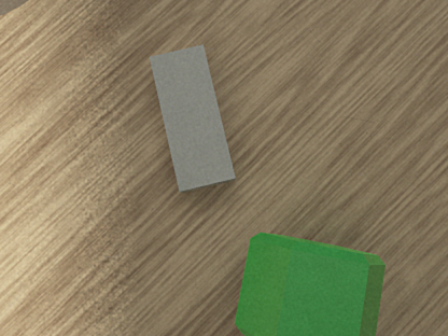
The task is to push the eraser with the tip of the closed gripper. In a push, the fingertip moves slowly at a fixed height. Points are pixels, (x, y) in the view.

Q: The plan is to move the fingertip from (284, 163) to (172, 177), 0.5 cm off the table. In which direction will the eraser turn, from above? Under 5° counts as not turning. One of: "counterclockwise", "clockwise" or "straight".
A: clockwise
